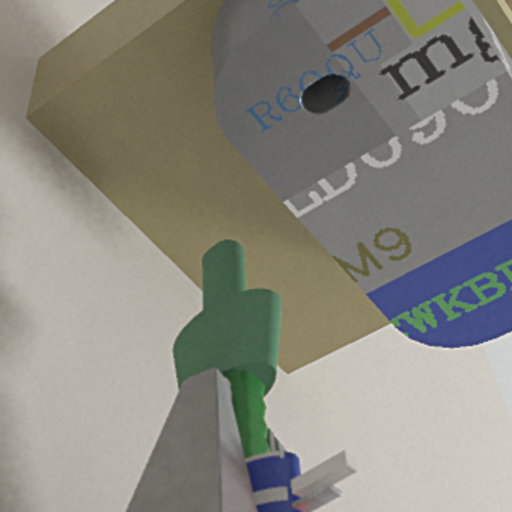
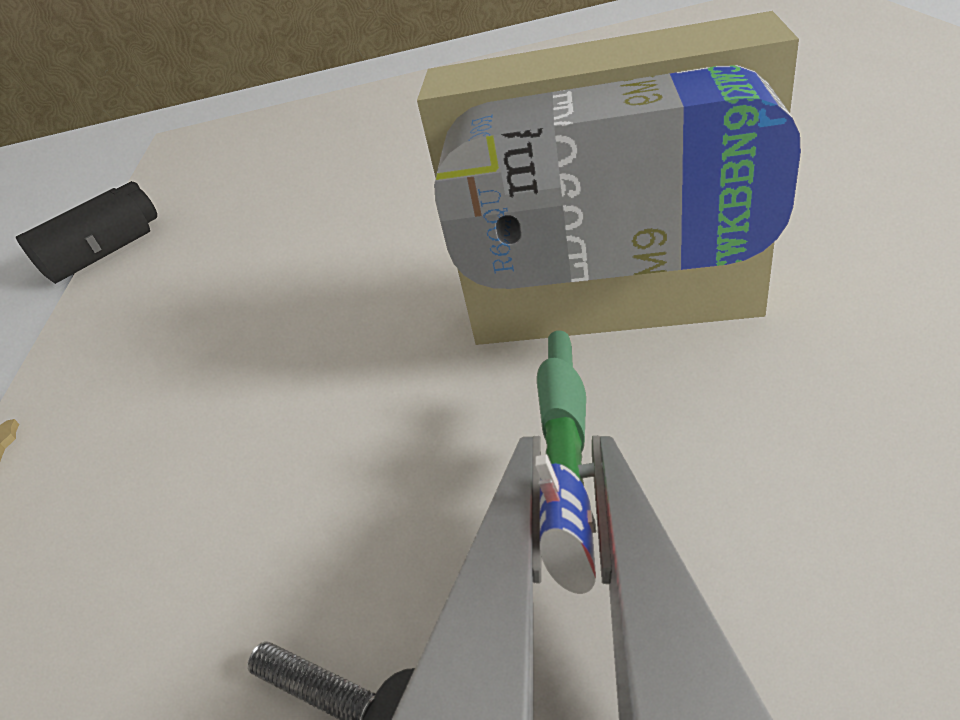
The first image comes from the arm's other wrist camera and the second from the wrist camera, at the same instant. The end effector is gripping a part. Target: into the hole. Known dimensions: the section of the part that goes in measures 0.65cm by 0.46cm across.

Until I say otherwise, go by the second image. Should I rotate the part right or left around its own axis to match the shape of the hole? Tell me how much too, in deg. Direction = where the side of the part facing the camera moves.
8 degrees right
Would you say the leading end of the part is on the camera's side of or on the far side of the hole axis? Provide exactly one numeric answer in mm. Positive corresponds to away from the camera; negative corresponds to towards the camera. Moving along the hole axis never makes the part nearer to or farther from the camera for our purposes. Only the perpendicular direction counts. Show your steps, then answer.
The second image: leading end at (559, 341), hole at (508, 230)
The first image: leading end at (223, 255), hole at (325, 94)
Let g be the gap along the axis, d the offset away from the second image's camera, and s the offset to the right in the second image
s ≈ 10.8 mm
In the second image it looks 22.8 mm out along the axis: 0.51 g + 0.86 d - 0.06 s = 22.8
In the first image it looks -18.0 mm across the axis (right is positive): -0.96 d + 0.28 s = -18.0
Solving: g = 9.0 mm, d = 21.9 mm
=> 21.9
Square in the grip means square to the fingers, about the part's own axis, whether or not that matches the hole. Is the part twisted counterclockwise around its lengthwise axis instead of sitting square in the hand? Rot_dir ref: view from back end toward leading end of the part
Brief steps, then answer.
Across its leading end, its midline runs from (549, 343) to (570, 339)
Square in the fingers, that would run from (548, 341) to (570, 341)
So it's rolled about 14° counterclockwise
=> Yes
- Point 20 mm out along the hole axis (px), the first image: (342, 181)
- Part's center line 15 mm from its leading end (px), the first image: (225, 328)
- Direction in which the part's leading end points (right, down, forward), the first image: [0.06, -0.66, 0.74]
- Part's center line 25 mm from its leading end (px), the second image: (563, 427)
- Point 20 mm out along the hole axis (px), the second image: (505, 287)
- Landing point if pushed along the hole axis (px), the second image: (558, 314)
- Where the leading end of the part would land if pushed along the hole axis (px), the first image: (221, 214)
